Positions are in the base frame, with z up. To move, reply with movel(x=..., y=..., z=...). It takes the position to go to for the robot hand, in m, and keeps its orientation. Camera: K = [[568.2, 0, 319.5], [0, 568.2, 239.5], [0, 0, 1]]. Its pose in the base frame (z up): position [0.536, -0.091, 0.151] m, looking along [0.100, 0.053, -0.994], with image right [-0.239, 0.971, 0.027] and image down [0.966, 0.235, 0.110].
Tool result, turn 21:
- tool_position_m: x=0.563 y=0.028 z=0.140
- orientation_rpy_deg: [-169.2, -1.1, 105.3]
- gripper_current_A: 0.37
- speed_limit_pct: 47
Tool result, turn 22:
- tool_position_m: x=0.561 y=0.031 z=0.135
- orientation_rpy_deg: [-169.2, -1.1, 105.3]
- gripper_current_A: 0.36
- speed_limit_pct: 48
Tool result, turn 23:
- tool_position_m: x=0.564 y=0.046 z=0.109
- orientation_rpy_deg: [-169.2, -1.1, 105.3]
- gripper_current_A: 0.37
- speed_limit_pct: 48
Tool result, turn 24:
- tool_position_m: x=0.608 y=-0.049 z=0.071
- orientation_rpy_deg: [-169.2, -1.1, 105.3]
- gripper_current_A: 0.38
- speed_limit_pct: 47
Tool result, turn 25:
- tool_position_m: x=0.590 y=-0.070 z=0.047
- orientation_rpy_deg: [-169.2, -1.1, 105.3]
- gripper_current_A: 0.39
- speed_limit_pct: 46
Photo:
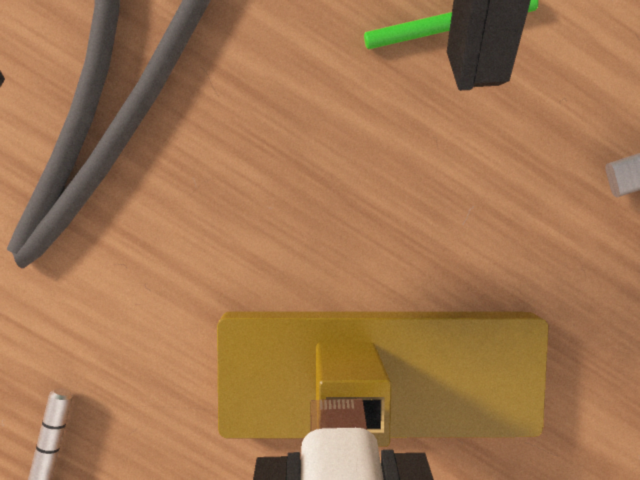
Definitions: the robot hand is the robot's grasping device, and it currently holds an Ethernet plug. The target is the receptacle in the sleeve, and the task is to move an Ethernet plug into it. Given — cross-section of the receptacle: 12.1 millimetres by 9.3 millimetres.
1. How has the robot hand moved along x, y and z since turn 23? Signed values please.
x=0.026 y=-0.116 z=-0.062
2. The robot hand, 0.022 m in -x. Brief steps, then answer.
Now at x=0.590 y=-0.070 z=0.047
Move by x=-0.022 y=0.000 z=0.000
x: 0.590 - 0.022 = 0.568
y: -0.070 + 0.000 = -0.070
z: 0.047 + 0.000 = 0.047
=> movel(x=0.568, y=-0.070, z=0.047)
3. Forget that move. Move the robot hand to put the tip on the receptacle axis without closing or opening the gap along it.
movel(x=0.590, y=-0.066, z=0.047)
